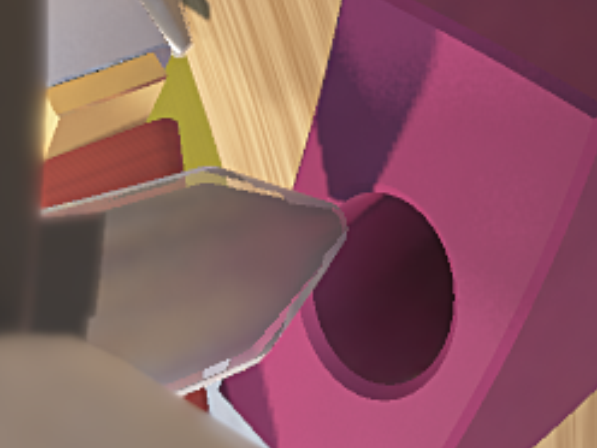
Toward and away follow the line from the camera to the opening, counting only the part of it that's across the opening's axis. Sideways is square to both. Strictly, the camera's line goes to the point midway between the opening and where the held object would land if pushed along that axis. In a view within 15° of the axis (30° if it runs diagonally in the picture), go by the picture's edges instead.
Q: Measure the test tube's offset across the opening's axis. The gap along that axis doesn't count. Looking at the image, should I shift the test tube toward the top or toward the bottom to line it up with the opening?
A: Shift it toward the bottom of the image.
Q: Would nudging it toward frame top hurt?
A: Yes
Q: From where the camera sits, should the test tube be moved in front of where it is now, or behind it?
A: in front
